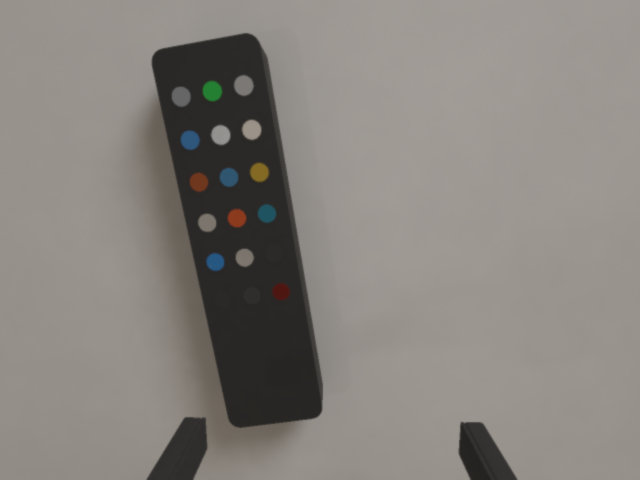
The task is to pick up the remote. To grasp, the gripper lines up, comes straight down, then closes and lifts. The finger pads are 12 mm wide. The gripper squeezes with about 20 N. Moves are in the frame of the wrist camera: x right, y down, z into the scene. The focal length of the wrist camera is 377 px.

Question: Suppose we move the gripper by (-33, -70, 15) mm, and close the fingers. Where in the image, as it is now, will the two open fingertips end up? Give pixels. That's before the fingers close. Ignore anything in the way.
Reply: (132, 231) and (356, 231)

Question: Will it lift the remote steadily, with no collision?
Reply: No.
